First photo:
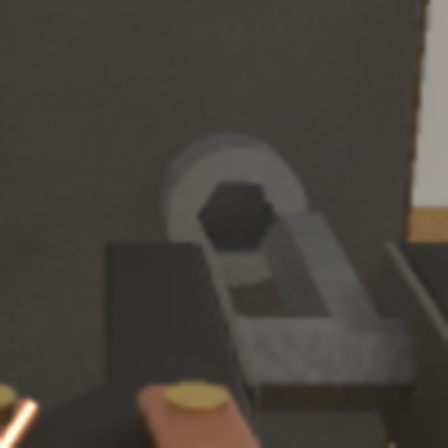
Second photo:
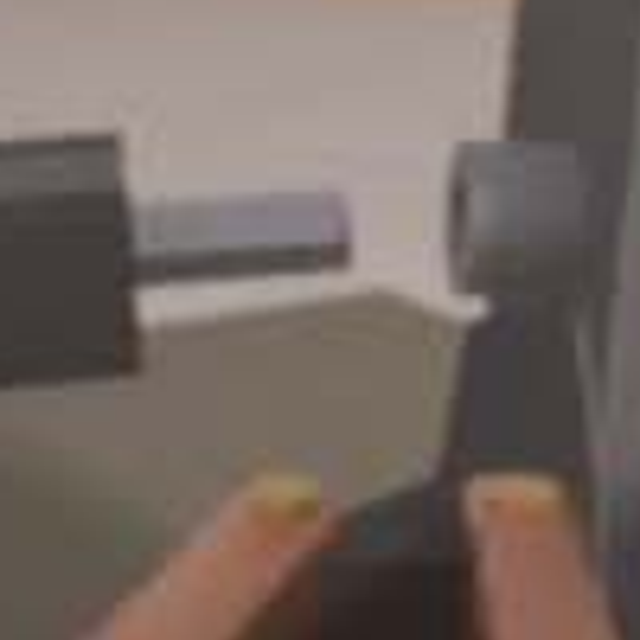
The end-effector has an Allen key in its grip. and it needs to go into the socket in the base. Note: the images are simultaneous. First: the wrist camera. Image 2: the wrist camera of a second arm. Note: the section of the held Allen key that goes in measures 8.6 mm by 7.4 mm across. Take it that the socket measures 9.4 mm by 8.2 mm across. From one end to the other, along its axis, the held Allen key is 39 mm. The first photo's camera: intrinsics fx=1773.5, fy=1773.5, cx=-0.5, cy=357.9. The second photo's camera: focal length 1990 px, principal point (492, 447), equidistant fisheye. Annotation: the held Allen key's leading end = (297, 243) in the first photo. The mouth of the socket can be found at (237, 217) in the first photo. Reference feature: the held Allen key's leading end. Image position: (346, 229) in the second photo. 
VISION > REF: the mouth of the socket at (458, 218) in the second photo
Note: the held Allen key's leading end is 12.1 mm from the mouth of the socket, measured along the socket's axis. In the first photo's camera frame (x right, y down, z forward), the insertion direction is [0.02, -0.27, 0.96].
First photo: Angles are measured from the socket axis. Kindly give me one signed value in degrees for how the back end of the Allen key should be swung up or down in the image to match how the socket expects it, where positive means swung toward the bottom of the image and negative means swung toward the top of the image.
-6°
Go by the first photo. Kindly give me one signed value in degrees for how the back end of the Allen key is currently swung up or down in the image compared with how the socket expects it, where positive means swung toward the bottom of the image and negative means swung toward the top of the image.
+6°
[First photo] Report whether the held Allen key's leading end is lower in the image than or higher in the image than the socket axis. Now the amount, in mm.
lower, 0.4 mm
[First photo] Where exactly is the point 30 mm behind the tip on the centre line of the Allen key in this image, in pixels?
(348, 345)
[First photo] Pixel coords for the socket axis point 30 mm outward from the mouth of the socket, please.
(271, 277)
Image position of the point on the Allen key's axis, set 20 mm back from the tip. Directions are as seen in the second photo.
(144, 245)
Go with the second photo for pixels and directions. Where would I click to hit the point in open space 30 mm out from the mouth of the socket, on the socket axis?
(163, 207)
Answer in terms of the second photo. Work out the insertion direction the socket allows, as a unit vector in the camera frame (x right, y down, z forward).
[0.98, 0.02, 0.20]
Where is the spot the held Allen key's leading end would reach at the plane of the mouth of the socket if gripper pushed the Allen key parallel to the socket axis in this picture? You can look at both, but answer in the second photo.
(466, 233)
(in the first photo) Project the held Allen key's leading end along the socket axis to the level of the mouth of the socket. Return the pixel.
(282, 221)
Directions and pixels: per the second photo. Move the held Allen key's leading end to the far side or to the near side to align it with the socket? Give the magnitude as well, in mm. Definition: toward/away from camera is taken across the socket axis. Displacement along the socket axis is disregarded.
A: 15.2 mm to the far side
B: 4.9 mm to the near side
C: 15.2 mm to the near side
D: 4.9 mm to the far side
D
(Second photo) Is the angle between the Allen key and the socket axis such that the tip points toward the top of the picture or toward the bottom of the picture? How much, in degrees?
up, 6°
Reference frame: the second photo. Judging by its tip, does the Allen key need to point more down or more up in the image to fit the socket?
down
